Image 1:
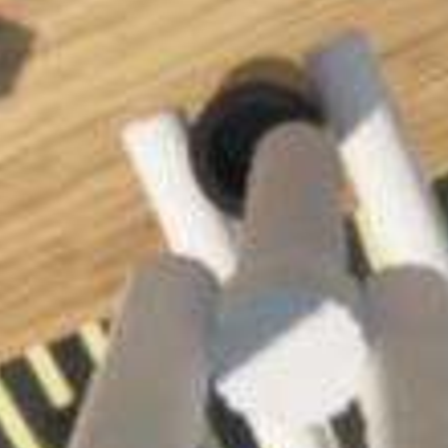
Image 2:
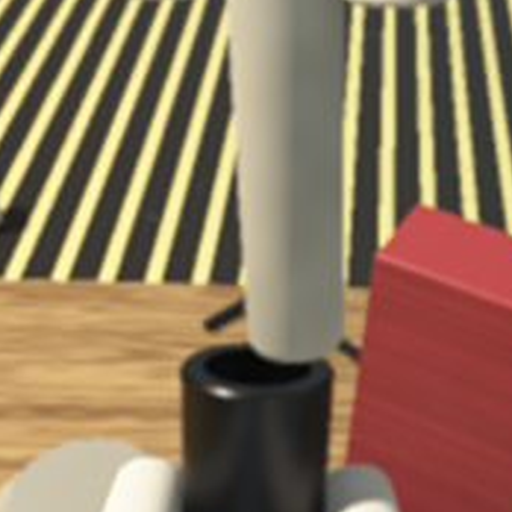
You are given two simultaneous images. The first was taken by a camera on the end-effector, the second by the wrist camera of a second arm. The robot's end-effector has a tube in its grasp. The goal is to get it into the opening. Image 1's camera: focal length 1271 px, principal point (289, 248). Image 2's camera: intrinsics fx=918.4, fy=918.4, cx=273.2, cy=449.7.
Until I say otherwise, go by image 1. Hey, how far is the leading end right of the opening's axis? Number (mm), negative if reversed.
+5.2
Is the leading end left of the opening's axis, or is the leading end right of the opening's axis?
Right
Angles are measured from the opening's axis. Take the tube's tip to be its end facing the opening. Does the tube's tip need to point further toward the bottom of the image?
Yes
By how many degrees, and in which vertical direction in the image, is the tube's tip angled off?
10° up
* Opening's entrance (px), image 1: (259, 153)
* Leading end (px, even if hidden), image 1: (297, 162)
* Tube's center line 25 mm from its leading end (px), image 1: (293, 232)
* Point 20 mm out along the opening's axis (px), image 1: (253, 178)
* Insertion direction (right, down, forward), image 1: [0.01, -0.22, 0.98]
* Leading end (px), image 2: (296, 341)
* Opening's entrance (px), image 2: (257, 366)
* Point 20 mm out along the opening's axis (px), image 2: (262, 204)
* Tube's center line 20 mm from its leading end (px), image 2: (291, 178)
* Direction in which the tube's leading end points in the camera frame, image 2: [0.04, 0.82, 0.56]
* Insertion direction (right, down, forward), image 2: [-0.03, 0.90, 0.43]
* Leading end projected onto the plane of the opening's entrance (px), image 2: (294, 374)
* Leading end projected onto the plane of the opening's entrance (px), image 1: (297, 157)
